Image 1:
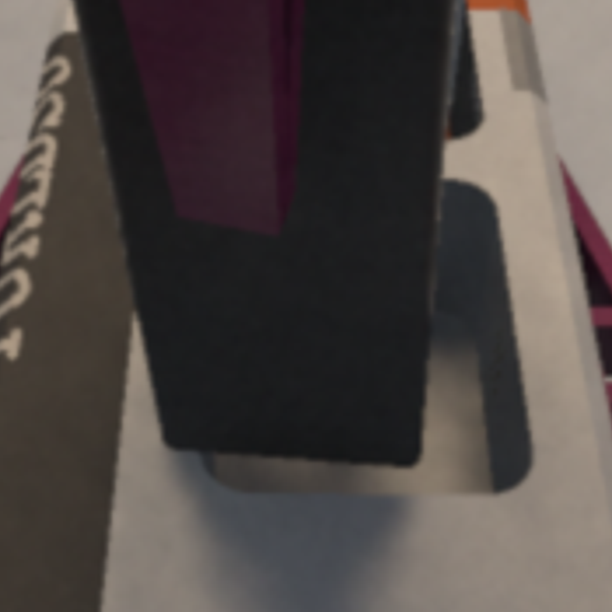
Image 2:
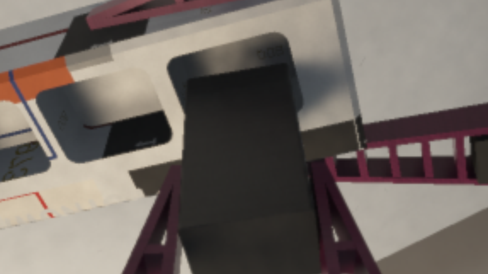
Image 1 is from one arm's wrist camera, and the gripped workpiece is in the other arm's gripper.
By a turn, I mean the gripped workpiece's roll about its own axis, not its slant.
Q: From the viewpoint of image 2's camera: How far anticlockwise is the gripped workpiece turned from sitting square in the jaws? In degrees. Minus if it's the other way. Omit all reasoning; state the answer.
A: +8.5

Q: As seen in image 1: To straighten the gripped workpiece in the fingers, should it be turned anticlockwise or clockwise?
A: clockwise

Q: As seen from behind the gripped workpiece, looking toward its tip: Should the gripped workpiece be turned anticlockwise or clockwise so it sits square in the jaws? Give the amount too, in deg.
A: clockwise, 8.5°
